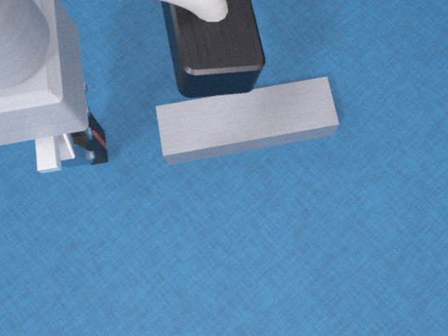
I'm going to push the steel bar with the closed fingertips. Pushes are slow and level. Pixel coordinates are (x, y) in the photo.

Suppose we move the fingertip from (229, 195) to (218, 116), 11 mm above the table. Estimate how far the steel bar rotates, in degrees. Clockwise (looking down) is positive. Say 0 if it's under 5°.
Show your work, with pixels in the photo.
In the photo, it goes mostly up.
The center of mass is at (247, 121).
The push's line passes left of the center of mass.
Pushing up, left of the center of mass, turns it clockwise.
Answer: 31
